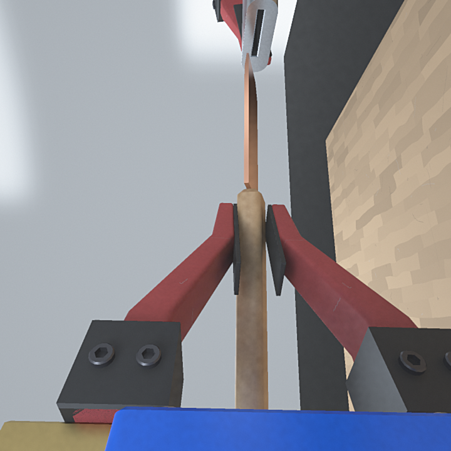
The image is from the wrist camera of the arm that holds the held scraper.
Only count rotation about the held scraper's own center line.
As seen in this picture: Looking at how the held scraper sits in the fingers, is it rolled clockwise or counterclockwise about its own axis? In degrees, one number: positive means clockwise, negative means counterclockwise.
-16
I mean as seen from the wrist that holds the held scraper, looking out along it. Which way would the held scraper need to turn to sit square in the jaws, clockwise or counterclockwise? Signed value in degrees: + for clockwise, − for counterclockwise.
+16
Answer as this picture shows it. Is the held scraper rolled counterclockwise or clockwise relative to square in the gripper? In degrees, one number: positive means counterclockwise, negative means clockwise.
+16
